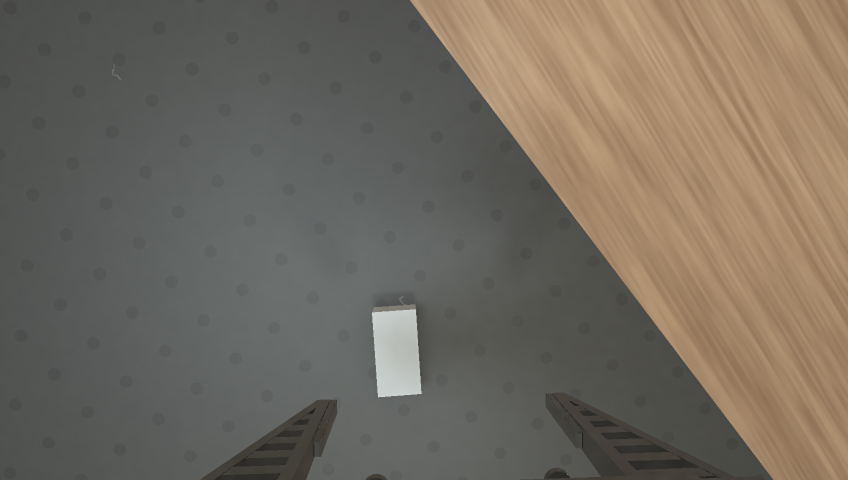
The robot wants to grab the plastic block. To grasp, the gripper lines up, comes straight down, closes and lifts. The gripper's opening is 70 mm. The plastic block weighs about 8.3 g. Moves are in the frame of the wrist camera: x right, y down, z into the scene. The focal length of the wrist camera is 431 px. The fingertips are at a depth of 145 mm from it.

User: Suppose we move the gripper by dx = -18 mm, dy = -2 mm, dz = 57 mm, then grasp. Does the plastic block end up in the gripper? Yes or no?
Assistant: Yes

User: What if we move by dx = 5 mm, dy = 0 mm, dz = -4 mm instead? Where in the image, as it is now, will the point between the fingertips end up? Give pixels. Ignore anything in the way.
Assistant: (459, 408)
